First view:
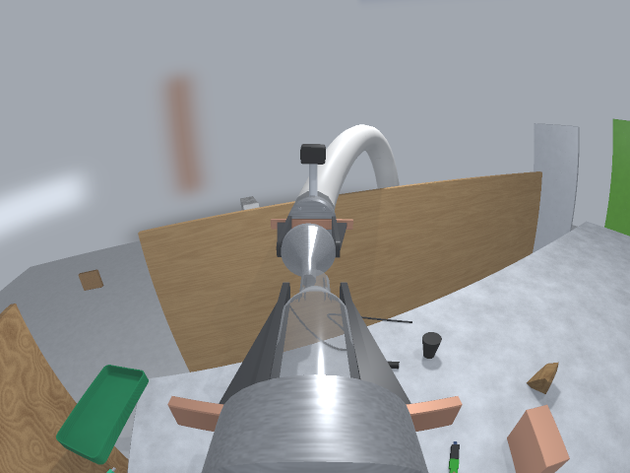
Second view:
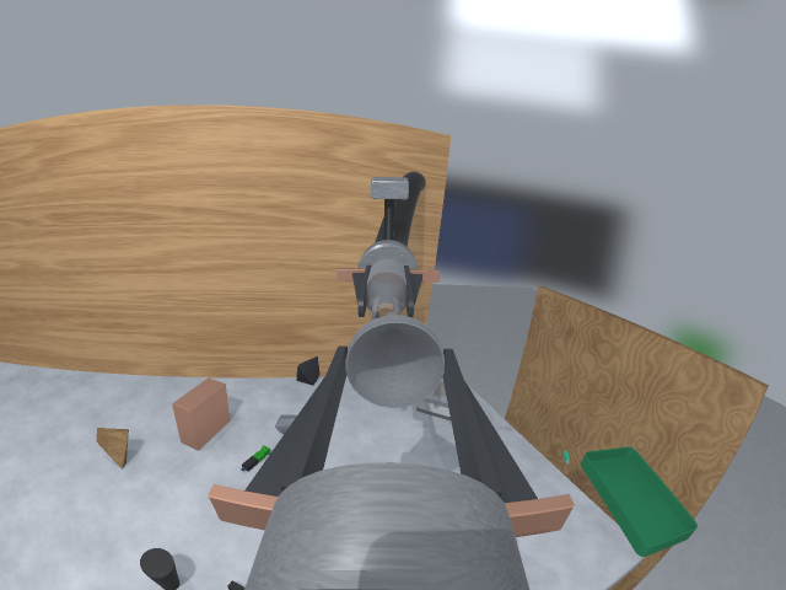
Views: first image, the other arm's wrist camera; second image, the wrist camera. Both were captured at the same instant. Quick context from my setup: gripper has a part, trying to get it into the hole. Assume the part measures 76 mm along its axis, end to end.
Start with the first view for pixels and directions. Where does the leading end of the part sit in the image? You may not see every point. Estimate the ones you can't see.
(308, 280)

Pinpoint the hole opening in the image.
(314, 282)

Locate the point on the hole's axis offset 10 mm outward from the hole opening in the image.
(314, 277)

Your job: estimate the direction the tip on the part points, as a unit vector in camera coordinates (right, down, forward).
[0.02, 0.29, -0.96]

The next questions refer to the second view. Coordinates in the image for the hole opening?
(385, 317)

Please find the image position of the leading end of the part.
(392, 319)

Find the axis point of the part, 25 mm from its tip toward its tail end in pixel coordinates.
(393, 331)

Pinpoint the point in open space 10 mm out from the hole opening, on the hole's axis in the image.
(385, 322)

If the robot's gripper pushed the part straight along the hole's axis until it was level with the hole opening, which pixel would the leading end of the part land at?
(392, 317)

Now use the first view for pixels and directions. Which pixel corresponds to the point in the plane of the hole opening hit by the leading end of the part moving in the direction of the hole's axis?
(308, 282)

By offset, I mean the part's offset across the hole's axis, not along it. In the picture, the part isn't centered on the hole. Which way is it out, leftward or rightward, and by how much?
Leftward, 5 mm

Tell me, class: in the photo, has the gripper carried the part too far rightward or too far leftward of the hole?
It has carried it too far leftward.

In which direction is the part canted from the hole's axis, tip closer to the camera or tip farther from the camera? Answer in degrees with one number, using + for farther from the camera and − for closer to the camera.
0

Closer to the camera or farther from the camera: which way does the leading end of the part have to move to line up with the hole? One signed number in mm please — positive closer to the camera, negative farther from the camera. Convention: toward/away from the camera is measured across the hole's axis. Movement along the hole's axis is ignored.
0
